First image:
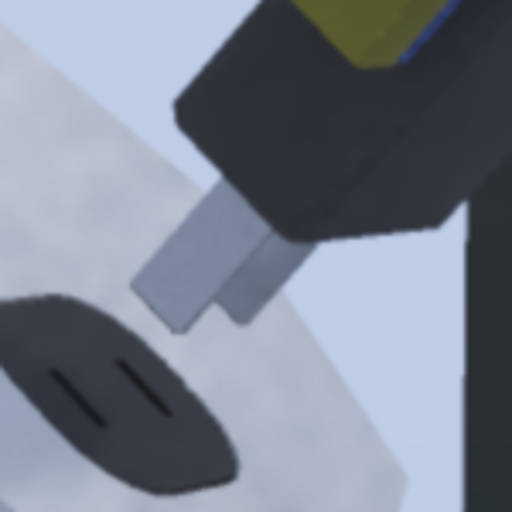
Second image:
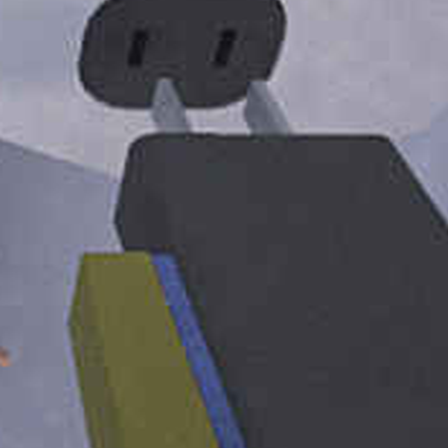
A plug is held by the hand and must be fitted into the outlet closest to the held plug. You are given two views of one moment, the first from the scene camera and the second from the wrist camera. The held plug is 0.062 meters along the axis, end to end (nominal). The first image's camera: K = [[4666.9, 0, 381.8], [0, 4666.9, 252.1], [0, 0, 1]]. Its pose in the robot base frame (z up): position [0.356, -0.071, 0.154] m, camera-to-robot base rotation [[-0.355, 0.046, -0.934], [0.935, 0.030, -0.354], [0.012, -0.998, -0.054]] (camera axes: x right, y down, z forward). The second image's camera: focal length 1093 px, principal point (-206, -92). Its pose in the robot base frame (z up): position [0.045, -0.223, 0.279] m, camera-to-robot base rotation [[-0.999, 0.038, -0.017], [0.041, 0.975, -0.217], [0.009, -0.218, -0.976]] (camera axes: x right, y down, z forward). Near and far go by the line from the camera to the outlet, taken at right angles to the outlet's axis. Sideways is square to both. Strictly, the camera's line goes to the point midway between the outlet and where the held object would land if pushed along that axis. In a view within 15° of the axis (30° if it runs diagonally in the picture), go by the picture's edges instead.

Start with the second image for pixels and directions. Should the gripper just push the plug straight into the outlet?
Yes. It's lined up and straight, so guide it straight in.
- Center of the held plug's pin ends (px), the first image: (187, 307)
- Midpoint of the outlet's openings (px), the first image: (111, 393)
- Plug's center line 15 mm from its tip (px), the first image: (296, 182)
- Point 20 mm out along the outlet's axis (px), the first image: (256, 228)
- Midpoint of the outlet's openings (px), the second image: (181, 48)
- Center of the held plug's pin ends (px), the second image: (205, 95)
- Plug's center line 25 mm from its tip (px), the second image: (274, 235)
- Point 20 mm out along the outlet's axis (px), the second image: (229, 143)
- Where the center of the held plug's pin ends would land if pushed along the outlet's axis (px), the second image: (181, 48)
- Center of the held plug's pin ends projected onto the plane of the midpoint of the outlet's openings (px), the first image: (111, 393)

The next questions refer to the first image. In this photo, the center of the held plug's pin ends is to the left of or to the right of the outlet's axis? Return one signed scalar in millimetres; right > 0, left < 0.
0
